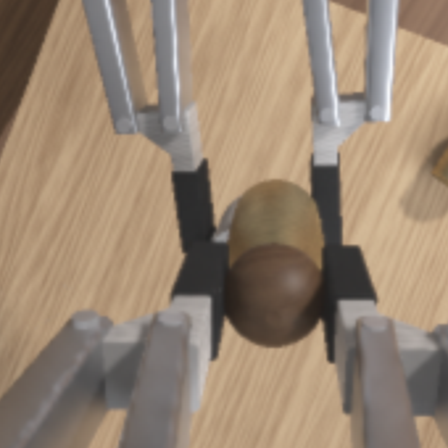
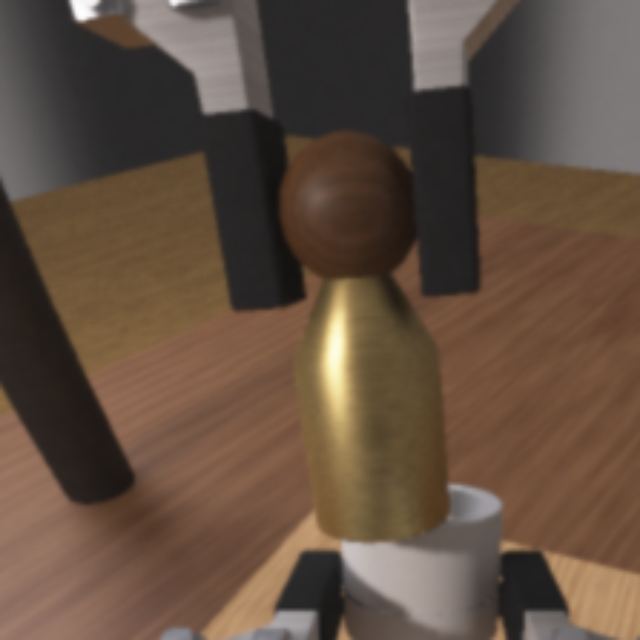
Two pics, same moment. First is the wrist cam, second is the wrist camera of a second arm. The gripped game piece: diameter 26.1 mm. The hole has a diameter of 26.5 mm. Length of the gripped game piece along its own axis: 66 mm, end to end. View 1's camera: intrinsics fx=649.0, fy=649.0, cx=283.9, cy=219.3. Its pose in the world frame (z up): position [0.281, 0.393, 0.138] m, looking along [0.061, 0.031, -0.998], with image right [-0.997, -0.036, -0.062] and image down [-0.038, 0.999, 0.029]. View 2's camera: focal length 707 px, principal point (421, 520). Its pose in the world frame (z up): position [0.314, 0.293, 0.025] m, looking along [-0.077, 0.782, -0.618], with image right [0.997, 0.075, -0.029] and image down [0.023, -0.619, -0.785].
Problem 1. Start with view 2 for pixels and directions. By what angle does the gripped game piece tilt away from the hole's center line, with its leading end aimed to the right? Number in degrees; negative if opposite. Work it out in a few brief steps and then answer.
Leading end at (384, 516)
50 mm back along its center line: (353, 239)
If it were straight, that would be at (379, 239)
The difference has a component of 24.5 px to the left
At about 5.89 px/mm, that's 24.5 / 5.89 = 4.2 mm
Its back end leans asin(4.2 / 50) = 5° that way, so its leading end points to the right
=> +5

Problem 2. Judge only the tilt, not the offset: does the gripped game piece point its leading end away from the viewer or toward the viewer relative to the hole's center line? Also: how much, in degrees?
5° away

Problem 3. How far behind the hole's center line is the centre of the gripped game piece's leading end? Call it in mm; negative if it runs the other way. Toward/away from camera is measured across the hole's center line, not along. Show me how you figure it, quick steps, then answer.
View 2: leading end at (384, 516), hole at (421, 502)
View 1: leading end at (276, 220), hole at (258, 272)
Let g be the gap along the axis, d the offset away from view 2's camera, and s the offset to the right in view 2
s ≈ -7.8 mm
In view 2 it looks -2.8 mm out along the axis: 0.96 g + 0.27 d + 0.01 s = -2.8
In view 1 it looks -16.6 mm out along the axis: 0.47 g + 0.84 d + 0.27 s = -16.6
Solving: g = 2.4 mm, d = -18.6 mm
=> -18.6

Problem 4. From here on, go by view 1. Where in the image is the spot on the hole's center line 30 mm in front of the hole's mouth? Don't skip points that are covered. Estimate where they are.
(246, 322)

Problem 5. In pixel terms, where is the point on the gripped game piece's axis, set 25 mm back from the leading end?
(275, 249)

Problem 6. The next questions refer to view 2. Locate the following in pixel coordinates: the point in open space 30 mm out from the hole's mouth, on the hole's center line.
(421, 362)

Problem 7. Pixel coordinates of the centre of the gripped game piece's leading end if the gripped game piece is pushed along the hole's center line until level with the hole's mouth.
(384, 528)

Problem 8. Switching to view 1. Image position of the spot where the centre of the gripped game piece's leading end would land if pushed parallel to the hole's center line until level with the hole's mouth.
(276, 217)
